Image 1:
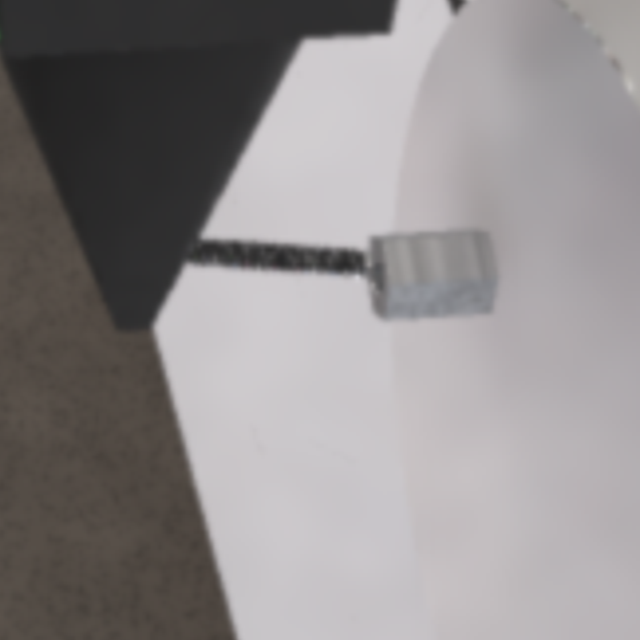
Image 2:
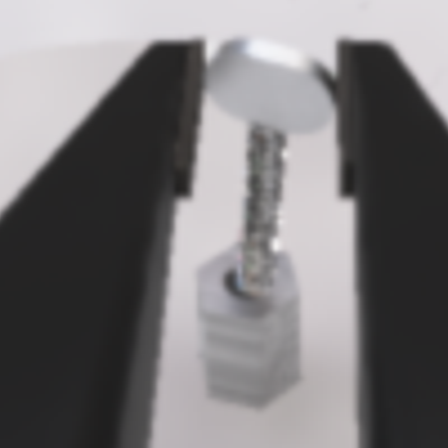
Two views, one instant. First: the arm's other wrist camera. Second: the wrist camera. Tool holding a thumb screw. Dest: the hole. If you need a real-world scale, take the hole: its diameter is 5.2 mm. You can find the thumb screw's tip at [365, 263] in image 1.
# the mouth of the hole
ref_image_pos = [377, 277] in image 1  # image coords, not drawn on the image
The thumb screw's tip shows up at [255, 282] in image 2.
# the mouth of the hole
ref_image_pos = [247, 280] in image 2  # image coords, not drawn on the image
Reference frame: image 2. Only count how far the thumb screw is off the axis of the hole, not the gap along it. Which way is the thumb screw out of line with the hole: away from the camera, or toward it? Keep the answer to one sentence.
It is out of line toward the camera.
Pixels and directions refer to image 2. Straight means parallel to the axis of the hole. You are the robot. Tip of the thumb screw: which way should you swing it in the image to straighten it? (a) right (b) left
a
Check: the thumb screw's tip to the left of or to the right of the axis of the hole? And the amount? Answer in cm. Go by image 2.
right, 0.1 cm
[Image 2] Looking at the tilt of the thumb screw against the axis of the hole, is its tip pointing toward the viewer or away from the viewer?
away
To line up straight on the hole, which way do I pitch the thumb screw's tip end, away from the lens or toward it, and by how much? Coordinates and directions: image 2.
Toward the lens, 7°
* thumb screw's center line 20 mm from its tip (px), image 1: [213, 252]
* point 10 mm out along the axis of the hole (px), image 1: [301, 282]
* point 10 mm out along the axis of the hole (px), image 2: [245, 212]
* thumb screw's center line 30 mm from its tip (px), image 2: [271, 84]
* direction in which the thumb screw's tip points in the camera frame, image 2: [-0.11, 0.77, 0.63]
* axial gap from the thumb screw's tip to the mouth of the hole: 0.2 cm
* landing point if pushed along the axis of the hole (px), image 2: [255, 293]
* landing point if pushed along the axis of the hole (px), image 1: [378, 262]
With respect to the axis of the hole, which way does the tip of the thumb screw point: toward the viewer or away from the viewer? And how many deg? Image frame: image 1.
away, 3 degrees
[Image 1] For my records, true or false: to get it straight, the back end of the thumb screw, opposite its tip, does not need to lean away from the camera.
False
